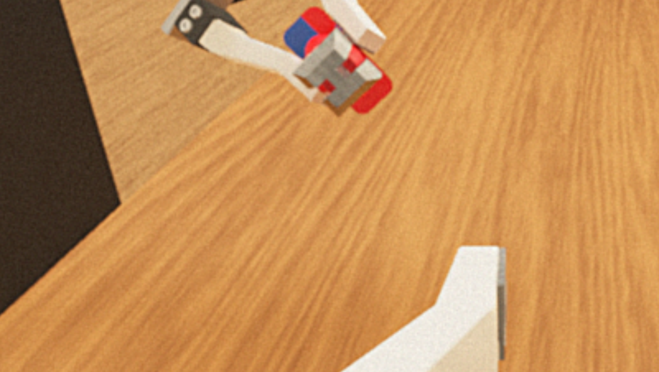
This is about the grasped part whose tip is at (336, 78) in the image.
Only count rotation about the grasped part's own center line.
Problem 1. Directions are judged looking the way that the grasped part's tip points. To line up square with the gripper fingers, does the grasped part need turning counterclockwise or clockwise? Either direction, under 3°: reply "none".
clockwise
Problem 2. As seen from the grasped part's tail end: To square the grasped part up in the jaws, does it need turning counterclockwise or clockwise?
clockwise
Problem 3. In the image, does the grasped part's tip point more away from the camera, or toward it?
toward
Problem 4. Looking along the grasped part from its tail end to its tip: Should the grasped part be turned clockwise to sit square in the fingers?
yes
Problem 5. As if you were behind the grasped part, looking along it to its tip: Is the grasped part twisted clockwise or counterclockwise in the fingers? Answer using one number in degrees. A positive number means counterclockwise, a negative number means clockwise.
6.9
